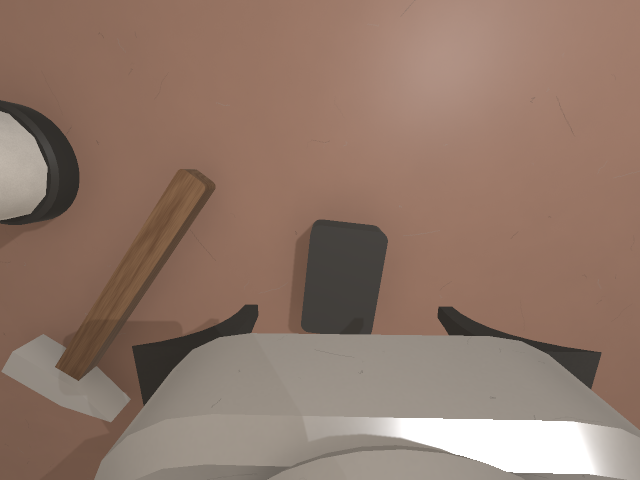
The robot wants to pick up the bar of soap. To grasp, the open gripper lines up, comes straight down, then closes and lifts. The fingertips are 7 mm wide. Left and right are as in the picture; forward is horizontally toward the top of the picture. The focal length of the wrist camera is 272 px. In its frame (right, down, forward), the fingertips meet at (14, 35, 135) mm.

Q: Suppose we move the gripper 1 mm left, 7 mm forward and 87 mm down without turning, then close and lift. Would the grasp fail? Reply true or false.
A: false
